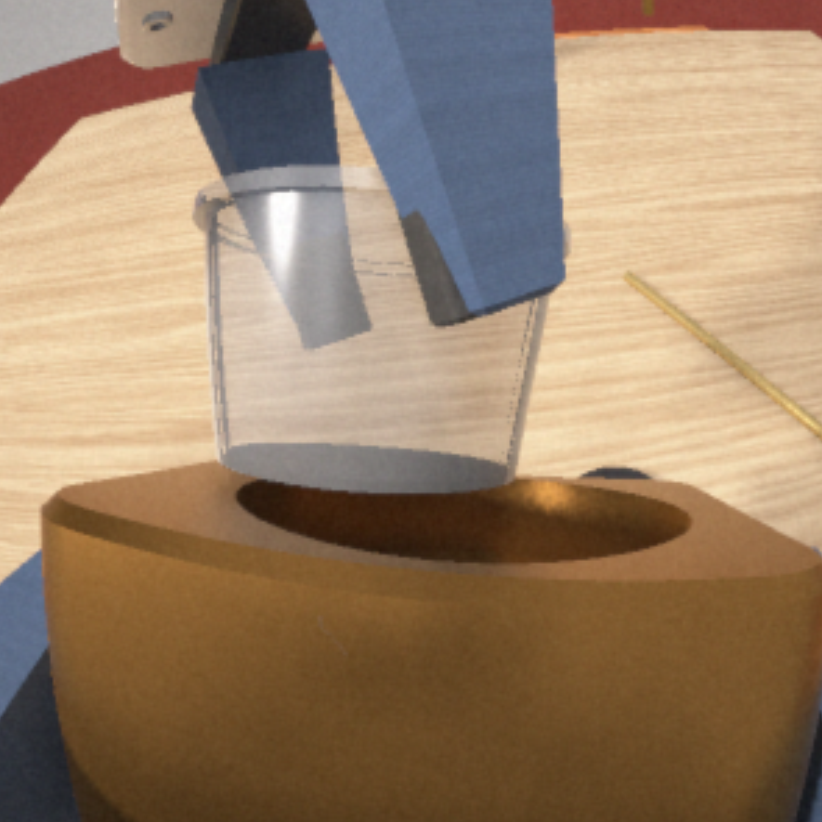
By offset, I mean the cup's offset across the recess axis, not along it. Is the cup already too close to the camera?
No
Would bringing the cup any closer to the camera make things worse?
No
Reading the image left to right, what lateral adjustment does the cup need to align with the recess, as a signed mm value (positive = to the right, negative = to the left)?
+11.6 mm
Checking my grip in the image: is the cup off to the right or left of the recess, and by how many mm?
Left, 11.6 mm
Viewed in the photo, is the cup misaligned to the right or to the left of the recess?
Left
